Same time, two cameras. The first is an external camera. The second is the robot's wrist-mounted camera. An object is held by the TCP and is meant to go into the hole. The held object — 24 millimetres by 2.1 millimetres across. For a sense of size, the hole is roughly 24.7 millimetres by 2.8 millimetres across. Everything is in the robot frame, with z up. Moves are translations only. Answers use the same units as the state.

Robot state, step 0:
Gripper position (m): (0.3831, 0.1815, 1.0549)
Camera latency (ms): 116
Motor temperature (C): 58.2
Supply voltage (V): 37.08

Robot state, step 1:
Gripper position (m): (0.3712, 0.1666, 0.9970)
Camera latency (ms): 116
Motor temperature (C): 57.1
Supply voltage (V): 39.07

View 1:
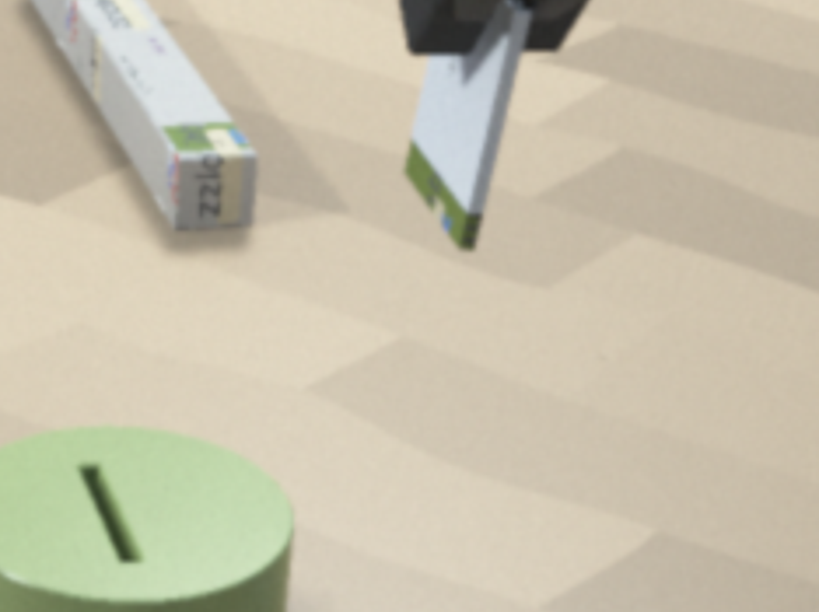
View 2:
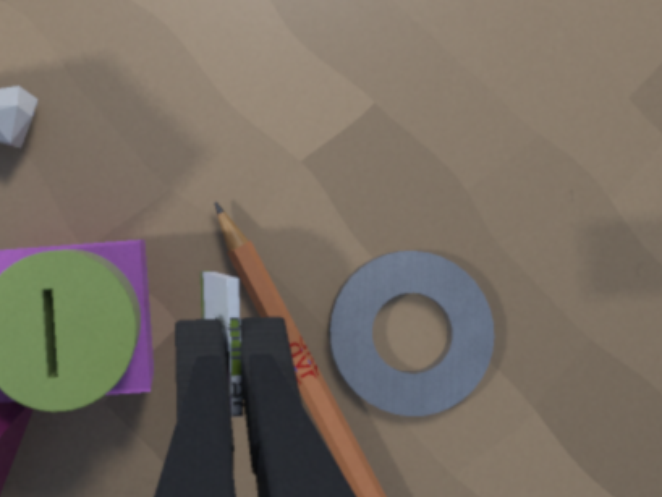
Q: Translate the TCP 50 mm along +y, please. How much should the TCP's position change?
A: (0.0000, 0.0500, 0.0000)

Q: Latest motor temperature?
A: 57.1 C

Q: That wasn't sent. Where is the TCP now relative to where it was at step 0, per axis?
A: (-0.0119, -0.0149, -0.0579)
